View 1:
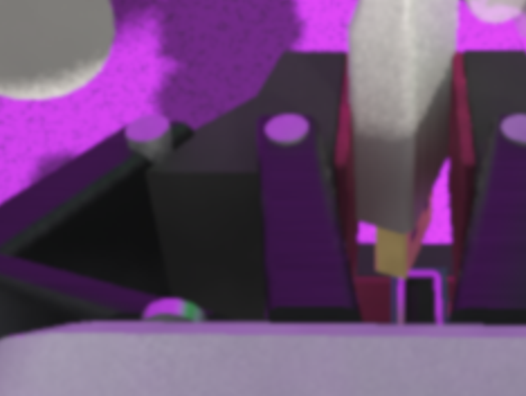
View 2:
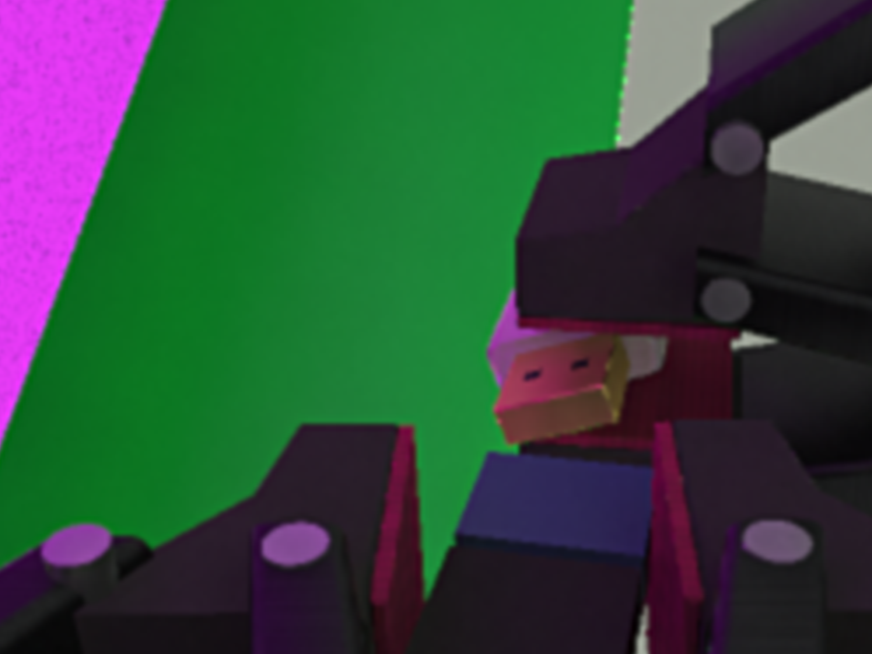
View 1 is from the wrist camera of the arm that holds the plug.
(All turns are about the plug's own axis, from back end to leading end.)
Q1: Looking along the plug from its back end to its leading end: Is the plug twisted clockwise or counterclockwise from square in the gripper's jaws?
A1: Clockwise
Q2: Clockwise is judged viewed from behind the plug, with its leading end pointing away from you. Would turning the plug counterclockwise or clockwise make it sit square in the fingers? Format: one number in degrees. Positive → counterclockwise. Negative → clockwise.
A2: 20
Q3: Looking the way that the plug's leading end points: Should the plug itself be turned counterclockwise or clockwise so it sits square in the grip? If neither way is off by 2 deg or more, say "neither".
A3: Counterclockwise
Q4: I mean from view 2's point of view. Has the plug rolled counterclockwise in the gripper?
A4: Yes
